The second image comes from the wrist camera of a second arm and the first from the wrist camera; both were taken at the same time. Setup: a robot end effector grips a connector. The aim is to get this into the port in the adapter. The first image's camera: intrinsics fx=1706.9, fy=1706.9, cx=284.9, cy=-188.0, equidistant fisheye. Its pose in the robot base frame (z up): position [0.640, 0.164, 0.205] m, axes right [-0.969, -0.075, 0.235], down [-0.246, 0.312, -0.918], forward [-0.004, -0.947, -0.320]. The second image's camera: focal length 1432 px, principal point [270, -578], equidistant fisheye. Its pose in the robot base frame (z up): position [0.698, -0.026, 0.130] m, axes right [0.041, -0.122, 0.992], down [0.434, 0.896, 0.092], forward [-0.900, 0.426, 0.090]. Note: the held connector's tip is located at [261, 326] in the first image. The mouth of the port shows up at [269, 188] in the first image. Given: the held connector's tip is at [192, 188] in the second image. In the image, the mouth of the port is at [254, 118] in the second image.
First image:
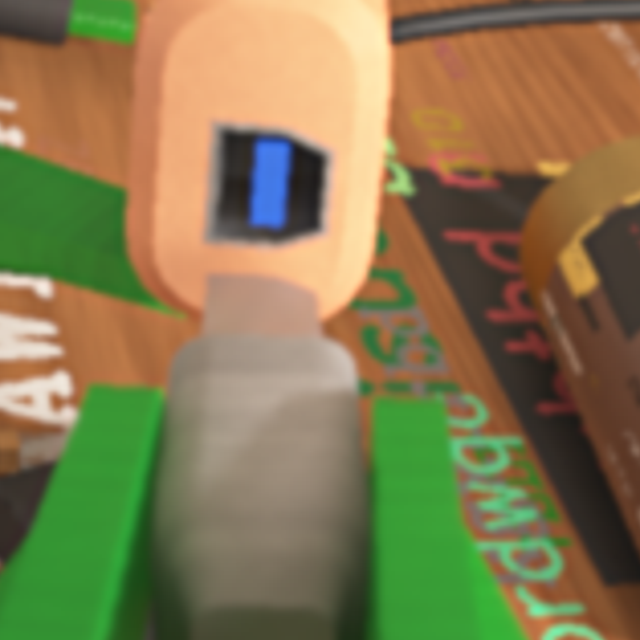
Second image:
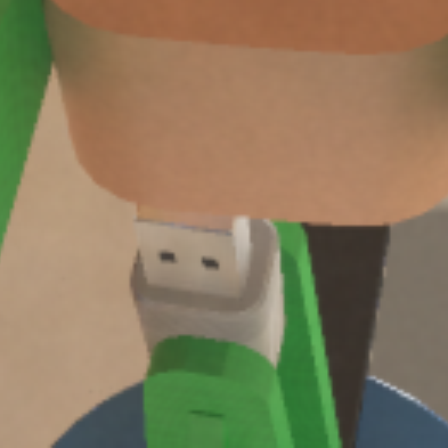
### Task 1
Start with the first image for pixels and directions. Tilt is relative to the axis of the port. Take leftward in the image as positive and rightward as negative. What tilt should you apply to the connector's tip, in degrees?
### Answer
-3°
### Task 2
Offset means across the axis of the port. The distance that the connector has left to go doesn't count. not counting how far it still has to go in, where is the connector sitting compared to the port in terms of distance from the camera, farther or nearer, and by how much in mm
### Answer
farther, 5 mm
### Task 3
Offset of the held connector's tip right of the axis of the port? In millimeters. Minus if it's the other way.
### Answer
1
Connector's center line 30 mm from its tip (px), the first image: [261, 590]
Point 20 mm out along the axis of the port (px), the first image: [253, 314]
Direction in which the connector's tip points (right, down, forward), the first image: [-0.01, -0.17, 0.99]
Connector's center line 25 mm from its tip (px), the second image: [214, 320]
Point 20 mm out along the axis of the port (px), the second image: [263, 254]
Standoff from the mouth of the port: 11 mm
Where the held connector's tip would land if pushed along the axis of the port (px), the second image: [182, 107]
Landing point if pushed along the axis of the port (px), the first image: [269, 256]
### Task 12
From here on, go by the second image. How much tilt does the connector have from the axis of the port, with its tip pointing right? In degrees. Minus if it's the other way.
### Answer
-1
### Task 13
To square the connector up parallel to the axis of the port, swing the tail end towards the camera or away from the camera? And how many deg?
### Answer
Towards, 3°
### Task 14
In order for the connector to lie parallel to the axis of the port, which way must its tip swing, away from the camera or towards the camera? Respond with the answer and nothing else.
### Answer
Away
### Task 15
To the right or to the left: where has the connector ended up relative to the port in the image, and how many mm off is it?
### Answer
To the left, 5 mm
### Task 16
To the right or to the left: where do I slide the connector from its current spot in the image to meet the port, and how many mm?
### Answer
To the right, 5 mm
